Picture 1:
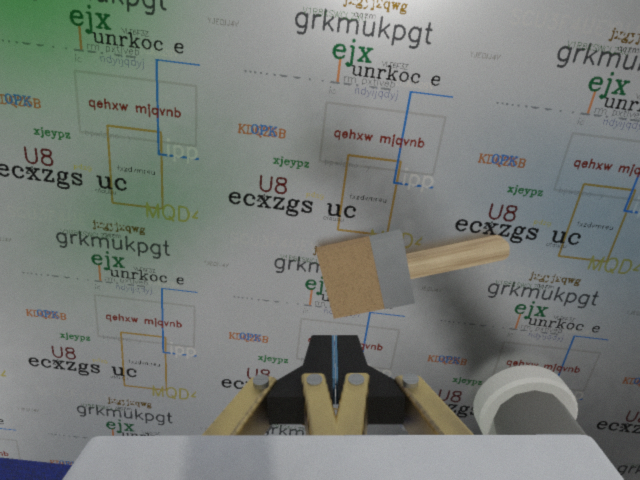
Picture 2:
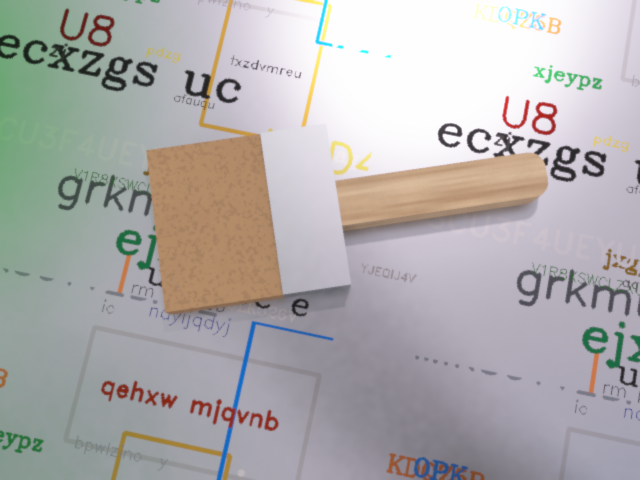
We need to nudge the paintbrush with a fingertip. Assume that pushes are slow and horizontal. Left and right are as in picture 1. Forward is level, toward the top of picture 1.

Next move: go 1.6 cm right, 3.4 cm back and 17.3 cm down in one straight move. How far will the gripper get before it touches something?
All the way
